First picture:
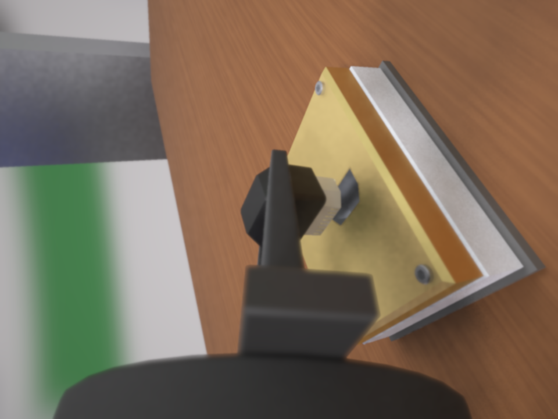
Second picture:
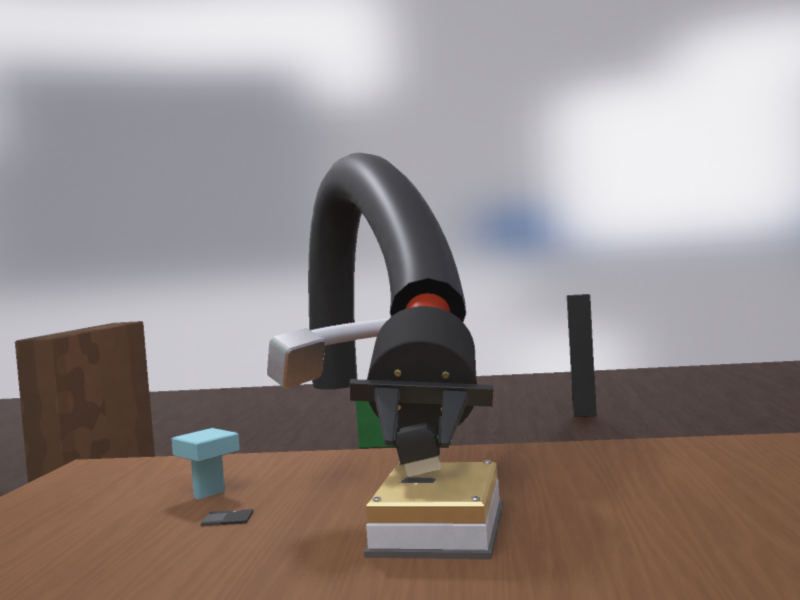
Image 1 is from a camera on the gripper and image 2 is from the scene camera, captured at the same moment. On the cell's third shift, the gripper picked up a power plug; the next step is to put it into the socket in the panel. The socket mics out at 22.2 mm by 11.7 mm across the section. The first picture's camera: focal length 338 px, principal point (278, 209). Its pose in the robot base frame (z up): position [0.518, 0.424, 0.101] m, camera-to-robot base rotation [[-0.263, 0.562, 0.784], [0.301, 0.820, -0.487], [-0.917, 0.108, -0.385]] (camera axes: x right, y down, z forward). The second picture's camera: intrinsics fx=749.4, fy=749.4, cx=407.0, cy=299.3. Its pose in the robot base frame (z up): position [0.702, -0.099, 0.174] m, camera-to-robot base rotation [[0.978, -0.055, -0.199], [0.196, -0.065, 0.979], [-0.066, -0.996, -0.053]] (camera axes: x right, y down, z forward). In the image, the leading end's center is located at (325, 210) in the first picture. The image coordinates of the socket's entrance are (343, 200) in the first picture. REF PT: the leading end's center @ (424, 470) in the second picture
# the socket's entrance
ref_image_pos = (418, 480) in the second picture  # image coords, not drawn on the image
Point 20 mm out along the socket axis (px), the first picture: (293, 206)
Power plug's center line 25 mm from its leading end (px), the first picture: (263, 205)
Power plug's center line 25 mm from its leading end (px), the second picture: (414, 433)
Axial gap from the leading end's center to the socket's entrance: 6.2 mm
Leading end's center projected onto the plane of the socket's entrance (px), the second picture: (424, 479)
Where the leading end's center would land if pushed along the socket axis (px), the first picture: (339, 208)
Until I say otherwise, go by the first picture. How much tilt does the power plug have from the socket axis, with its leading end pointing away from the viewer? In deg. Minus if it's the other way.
6
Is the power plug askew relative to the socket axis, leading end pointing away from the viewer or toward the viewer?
Away
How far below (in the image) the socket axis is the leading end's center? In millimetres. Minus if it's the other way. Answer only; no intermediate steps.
2.8
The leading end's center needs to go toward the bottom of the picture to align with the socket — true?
No
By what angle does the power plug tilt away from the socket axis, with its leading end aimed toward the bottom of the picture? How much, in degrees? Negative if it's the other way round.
10
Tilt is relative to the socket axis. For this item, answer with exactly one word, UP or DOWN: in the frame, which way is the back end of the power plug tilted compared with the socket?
UP
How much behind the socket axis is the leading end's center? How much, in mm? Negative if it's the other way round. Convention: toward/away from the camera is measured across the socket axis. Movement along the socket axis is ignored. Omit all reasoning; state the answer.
3.1
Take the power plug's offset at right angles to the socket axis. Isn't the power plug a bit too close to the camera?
No
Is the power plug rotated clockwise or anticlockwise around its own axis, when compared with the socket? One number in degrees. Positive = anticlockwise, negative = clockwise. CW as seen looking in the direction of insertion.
8
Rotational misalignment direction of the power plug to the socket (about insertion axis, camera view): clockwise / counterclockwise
counterclockwise
